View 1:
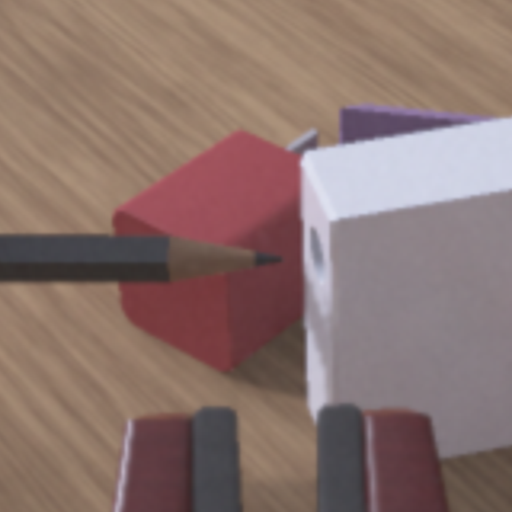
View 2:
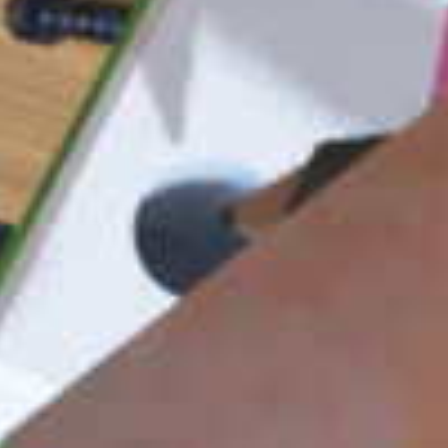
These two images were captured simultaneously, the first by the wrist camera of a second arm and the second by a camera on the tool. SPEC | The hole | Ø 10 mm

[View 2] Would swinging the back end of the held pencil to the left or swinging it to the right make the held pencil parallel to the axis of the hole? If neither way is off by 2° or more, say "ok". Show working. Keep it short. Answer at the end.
Leading end at [224, 218]
10 mm back along its center line: [290, 214]
If it were straight, that would be at [247, 193]
The difference has a component of 45.2 px to the right
At about 16.85 px/mm, that's 45.2 / 16.85 = 2.7 mm
Its back end leans asin(2.7 / 10) = 16° that way, so its leading end points to the left
So: left

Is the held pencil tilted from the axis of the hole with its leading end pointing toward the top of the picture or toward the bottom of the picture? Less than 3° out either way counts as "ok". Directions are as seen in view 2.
up

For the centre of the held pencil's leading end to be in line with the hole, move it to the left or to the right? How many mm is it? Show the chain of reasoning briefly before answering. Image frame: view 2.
Leading end at [224, 218], hole at [210, 230]
Gap along the axis ≈ 6.3 mm
Pushed straight in, it lands at [212, 232]
Its miss has a component of 1.8 px to the right
Scale that way ≈ 15.55 px/mm
Offset = 1.8 / 15.55 = 0.1 mm
So: 0.1 mm left
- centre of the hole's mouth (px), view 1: [317, 254]
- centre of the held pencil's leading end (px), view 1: [282, 259]
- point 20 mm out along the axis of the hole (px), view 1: [205, 273]
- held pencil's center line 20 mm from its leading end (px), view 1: [168, 259]
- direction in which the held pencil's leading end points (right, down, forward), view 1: [1.00, 0.00, -0.08]
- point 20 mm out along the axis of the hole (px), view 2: [254, 180]
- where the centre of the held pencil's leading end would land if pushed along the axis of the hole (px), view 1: [317, 253]

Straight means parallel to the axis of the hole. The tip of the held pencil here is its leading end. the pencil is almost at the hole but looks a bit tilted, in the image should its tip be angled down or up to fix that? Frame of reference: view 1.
its tip should be angled up.

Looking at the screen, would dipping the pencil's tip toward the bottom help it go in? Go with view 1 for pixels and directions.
No

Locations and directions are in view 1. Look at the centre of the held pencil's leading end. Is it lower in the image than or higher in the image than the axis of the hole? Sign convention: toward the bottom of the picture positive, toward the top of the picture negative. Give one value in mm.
-0.2
